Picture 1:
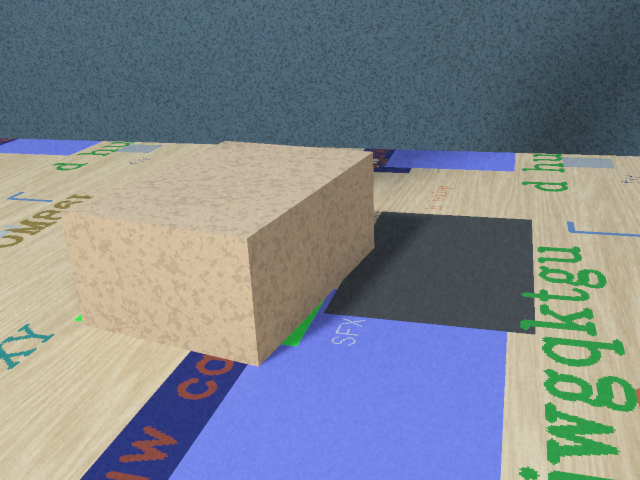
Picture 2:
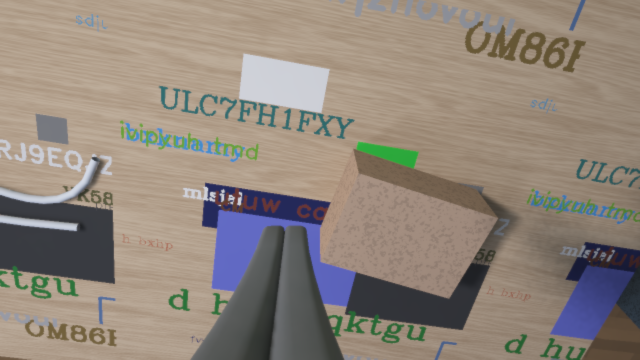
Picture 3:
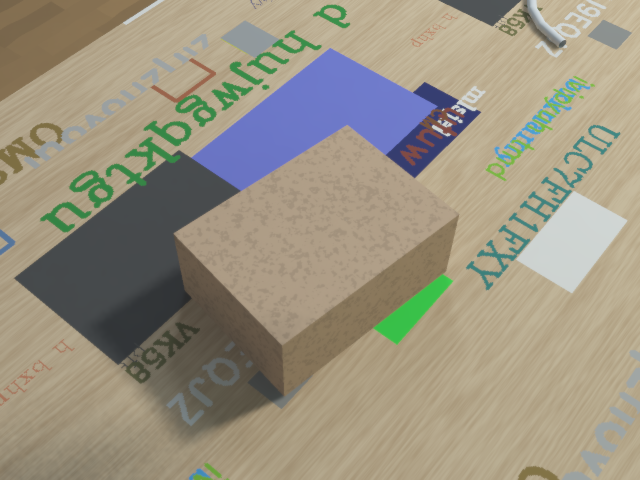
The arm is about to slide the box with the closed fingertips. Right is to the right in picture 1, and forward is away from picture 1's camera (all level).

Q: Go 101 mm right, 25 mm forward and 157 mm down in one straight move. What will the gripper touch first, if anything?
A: Nothing
